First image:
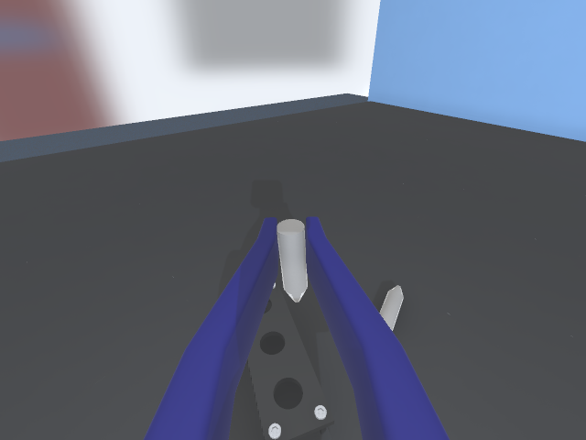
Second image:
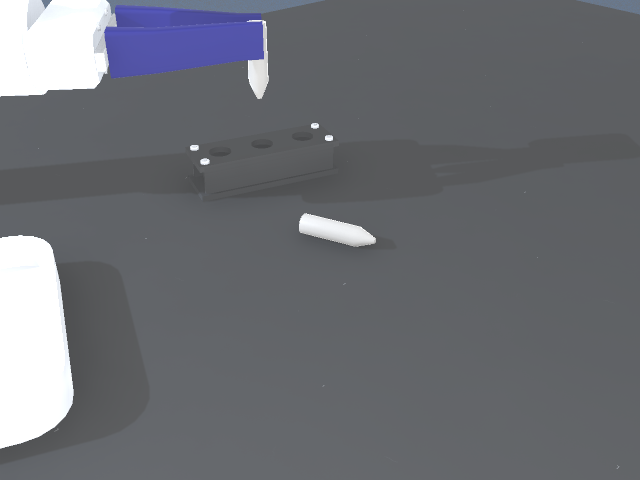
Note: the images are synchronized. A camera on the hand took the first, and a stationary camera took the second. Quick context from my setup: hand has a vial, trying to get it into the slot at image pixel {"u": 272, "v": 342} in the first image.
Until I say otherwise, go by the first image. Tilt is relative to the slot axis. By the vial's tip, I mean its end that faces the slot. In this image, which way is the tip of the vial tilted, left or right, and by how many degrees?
Right, 3.2 degrees

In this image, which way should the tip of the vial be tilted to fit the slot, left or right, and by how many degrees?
Left, 3.2 degrees

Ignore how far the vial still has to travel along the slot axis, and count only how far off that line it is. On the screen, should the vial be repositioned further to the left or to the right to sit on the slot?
It should be repositioned further to the left.

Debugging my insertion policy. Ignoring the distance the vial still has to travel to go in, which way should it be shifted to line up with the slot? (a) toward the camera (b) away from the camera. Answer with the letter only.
b

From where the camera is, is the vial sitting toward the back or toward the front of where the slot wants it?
front

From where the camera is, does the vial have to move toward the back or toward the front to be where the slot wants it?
back
